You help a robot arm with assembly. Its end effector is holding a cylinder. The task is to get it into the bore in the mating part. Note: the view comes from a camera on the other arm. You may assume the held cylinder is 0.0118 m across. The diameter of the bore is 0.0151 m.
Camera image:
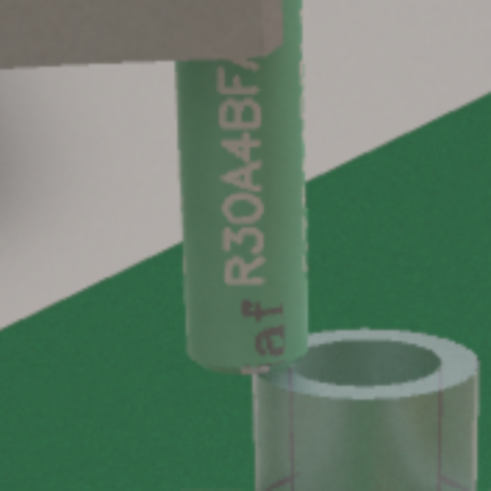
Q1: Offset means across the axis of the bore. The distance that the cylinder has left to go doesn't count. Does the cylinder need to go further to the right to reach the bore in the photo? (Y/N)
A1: Y
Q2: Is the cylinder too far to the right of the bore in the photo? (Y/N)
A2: N
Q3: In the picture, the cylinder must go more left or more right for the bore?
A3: More right
